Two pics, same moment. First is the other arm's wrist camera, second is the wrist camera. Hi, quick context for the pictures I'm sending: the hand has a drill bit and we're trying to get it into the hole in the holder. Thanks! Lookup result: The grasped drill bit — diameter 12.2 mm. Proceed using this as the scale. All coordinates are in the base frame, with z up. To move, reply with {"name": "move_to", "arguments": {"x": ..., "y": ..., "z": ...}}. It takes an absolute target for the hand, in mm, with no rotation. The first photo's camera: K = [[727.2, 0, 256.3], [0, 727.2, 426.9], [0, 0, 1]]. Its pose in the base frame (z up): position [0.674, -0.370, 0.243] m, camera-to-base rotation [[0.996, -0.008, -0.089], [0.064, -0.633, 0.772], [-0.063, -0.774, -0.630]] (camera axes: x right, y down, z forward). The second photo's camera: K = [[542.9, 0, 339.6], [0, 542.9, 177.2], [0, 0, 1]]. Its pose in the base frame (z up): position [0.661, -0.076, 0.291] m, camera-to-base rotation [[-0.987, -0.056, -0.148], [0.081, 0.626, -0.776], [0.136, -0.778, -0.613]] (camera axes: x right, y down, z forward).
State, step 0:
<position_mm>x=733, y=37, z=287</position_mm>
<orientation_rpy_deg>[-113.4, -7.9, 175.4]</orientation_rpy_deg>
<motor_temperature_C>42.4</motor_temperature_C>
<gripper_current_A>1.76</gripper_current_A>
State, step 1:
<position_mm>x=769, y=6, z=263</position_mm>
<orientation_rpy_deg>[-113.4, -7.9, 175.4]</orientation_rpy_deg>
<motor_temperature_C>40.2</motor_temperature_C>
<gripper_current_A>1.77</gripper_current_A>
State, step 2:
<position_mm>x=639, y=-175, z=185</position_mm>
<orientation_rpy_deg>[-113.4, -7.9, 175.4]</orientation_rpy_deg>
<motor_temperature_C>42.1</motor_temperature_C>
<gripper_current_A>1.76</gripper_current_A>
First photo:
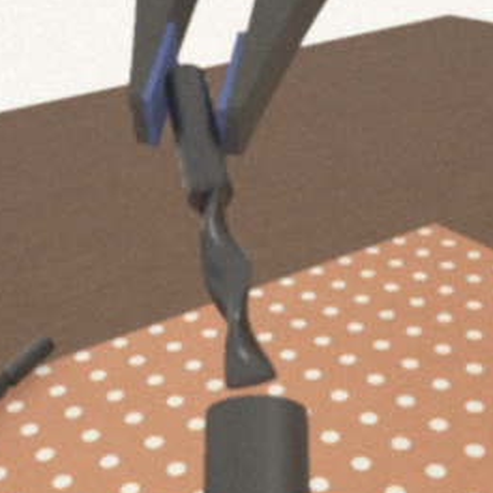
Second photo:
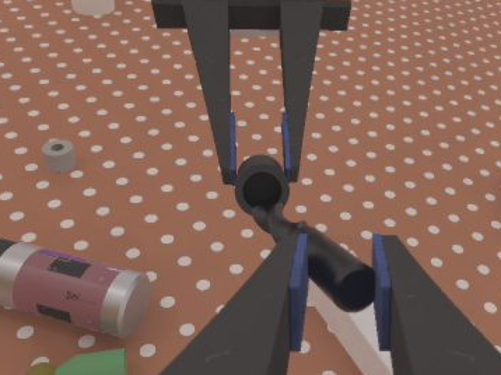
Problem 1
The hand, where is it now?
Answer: x=639, y=-175, z=185
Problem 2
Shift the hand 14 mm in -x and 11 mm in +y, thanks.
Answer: {"name": "move_to", "arguments": {"x": 625, "y": -164, "z": 185}}
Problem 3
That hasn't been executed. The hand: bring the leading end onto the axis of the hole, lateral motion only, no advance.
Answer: {"name": "move_to", "arguments": {"x": 641, "y": -178, "z": 190}}
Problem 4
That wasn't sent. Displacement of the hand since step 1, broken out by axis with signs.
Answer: x=-130, y=-181, z=-78
